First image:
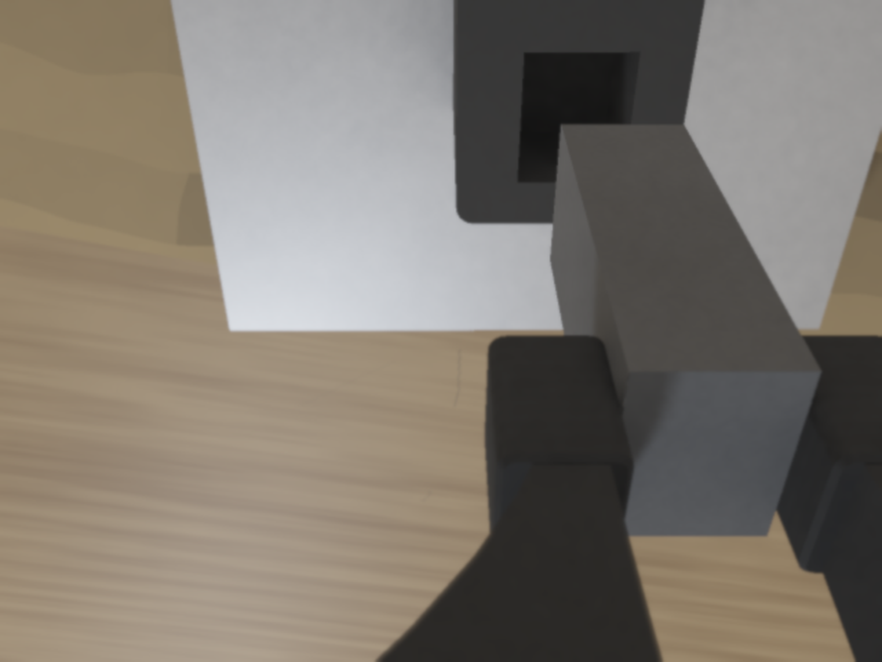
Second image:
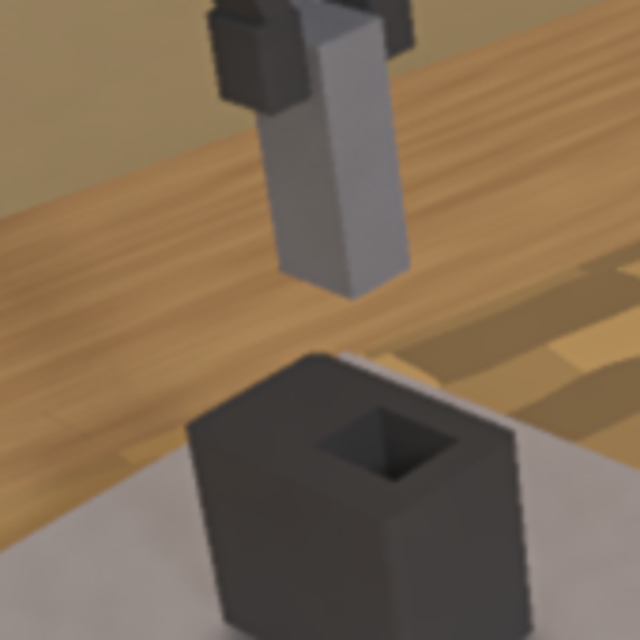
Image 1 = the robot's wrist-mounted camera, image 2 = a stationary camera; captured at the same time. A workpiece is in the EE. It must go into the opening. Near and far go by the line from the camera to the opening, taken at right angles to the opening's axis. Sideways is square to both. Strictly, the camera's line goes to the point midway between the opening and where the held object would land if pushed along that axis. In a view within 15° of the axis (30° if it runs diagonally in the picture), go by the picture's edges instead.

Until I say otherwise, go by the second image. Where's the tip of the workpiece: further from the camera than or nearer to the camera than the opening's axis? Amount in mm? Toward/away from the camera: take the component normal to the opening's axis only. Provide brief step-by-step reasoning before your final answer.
The second image: tip at (345, 270), opening at (386, 443)
The first image: tip at (613, 195), opening at (575, 120)
Let g be the gap along the axis, d the offset away from the second image's camera, and s the offset to the right in the second image
s ≈ -3.2 mm
In the second image it looks 32.1 mm out along the axis: 0.85 g + 0.52 d = 32.1
In the first image it looks 1.7 mm across the axis (right is positive): 0.88 d + 0.47 s = 1.7
Solving: g = 35.5 mm, d = 3.6 mm
=> Further, 3.6 mm
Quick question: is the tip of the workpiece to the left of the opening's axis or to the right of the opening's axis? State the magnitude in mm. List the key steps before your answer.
Tip at (345, 270), opening at (386, 443)
Gap along the axis ≈ 35.5 mm
Pushed straight in, it lands at (368, 435)
Its miss has a component of 16.6 px to the left
Scale that way ≈ 5.24 px/mm
Offset = 16.6 / 5.24 = 3.2 mm
=> Left, 3.2 mm
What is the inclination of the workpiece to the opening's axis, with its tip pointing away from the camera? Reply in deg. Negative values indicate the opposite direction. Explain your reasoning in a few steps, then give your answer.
Tip at (345, 270)
30 mm back along its center line: (324, 117)
If it were straight, that would be at (324, 117)
The difference has a component of 0.0 px nearer to the camera
At about 2.35 px/mm, that's 0.0 / 2.35 = 0.0 mm
Its tail end leans asin(0.0 / 30) = 0° that way
=> 0
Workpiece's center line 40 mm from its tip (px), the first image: (683, 401)
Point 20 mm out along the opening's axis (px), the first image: (593, 175)
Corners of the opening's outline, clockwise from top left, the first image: (524, 52), (640, 52), (623, 182), (517, 182)
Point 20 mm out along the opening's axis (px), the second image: (373, 351)
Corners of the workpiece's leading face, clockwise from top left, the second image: (279, 272), (337, 241), (411, 268), (353, 301)
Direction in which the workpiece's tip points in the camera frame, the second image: [0.05, 0.80, 0.60]
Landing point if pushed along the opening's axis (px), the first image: (578, 91)
